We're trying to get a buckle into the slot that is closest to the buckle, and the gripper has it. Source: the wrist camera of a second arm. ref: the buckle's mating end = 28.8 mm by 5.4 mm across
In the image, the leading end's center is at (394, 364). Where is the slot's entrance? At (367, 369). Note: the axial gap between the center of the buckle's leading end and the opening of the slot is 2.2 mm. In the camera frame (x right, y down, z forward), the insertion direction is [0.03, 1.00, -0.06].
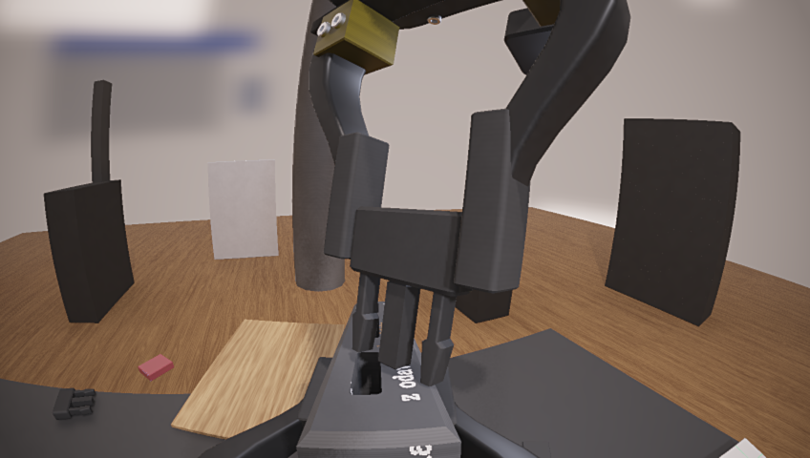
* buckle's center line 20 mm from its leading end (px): (404, 284)
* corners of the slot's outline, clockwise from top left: (356, 352), (380, 351), (382, 394), (348, 395)
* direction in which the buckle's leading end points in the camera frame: [-0.12, 0.99, -0.01]
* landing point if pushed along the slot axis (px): (394, 372)
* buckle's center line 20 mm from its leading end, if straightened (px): (391, 283)

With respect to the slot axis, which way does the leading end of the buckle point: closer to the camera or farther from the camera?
farther

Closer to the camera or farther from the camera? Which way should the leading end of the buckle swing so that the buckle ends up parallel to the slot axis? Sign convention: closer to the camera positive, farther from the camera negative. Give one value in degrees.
4

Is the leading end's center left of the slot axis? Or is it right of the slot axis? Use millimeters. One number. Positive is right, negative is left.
6.6

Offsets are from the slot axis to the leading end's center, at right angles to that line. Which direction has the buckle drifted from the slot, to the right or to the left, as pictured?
It has drifted to the right.

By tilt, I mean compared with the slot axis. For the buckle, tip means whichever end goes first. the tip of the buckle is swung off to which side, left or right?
left

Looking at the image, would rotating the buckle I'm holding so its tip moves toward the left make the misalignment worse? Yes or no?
Yes

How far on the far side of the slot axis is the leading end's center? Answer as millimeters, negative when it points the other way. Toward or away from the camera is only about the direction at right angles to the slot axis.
-2.5

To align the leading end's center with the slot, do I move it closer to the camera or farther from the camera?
farther

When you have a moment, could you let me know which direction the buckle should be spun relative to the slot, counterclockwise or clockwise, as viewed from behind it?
Clockwise
